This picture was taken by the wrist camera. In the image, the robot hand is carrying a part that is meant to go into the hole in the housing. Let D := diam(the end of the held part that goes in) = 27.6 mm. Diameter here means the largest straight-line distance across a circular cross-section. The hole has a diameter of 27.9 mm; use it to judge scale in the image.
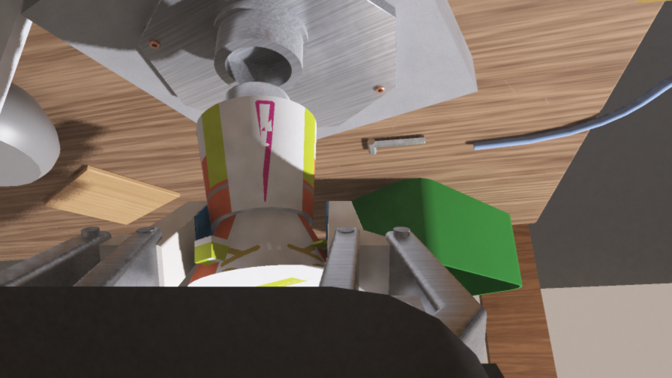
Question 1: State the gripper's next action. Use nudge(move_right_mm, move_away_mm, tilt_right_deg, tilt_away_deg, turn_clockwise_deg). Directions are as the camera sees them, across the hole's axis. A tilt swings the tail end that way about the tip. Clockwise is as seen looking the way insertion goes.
nudge(0.0, -0.1, -6, 1, 0)
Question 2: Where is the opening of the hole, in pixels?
(258, 69)
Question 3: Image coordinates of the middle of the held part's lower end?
(256, 101)
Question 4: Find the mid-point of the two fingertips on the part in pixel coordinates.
(270, 222)
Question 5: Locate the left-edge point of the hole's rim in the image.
(225, 65)
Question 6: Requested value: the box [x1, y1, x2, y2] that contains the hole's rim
[225, 46, 291, 88]
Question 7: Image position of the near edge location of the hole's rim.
(260, 46)
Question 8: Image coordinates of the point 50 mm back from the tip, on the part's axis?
(262, 216)
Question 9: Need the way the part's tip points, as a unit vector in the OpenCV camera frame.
[-0.11, -0.91, 0.40]
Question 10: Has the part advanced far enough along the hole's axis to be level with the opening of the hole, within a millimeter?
No
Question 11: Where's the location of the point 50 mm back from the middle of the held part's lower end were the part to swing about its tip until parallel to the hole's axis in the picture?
(247, 217)
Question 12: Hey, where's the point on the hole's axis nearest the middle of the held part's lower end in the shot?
(256, 101)
